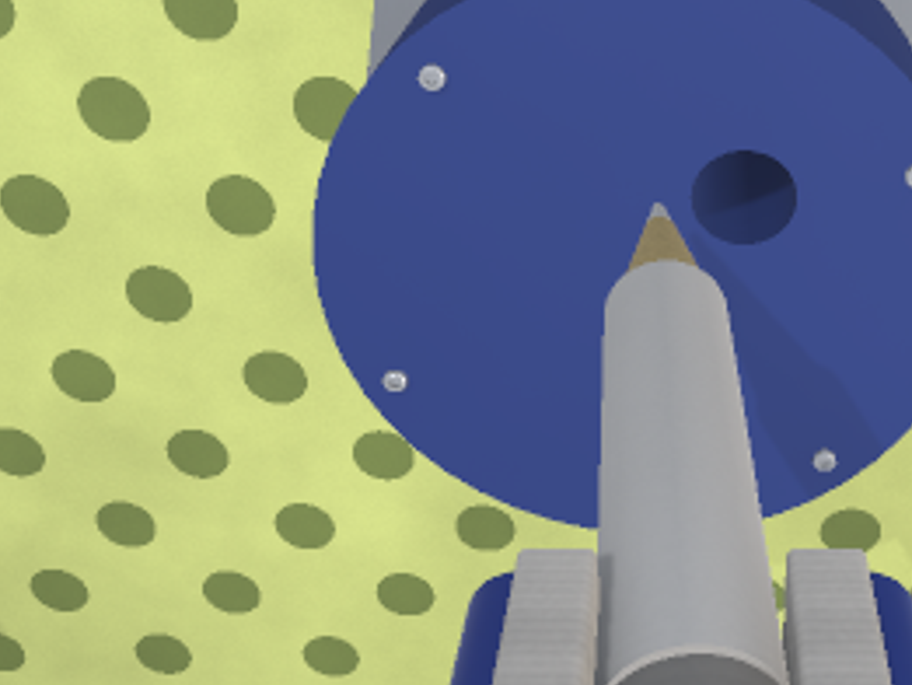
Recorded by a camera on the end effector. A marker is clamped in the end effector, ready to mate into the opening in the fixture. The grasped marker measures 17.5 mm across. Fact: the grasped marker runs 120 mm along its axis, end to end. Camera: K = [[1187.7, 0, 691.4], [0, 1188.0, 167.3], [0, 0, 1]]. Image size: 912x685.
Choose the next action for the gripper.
Swing the marker's rear end 5 deg to the left and 4 deg further from the camera, pivoting on its leading end. Move the marker 15 mm to the right and 4 mm further from the camera. Then slide it straight in.
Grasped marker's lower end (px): (658, 207)
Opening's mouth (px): (744, 198)
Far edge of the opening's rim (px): (741, 244)
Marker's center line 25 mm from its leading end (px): (663, 276)
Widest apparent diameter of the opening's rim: 106 px
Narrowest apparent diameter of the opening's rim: 94 px
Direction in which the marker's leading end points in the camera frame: [-0.05, -0.39, 0.92]
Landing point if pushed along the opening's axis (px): (661, 175)
